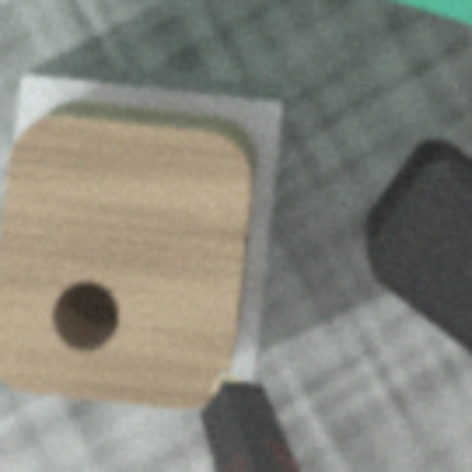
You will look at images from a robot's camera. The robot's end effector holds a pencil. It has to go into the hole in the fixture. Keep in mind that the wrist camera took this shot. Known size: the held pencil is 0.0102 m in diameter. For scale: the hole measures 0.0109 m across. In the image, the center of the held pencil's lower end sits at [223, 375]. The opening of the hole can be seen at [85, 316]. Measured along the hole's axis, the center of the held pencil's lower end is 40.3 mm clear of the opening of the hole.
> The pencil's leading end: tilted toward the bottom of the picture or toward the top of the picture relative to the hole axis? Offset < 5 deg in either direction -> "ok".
ok
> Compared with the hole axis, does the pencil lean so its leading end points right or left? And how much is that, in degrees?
8 deg left
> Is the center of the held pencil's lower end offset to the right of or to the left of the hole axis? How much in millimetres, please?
24.6 mm right
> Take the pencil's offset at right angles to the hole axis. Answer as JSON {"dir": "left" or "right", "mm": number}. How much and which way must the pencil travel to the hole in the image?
{"dir": "left", "mm": 24.6}
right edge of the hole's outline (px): [119, 316]
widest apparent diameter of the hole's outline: 70 px
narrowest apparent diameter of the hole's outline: 67 px
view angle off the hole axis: 14 deg
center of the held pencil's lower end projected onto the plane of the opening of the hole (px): [238, 311]
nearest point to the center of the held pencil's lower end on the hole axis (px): [47, 381]
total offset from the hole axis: 24.6 mm
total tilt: 8 deg
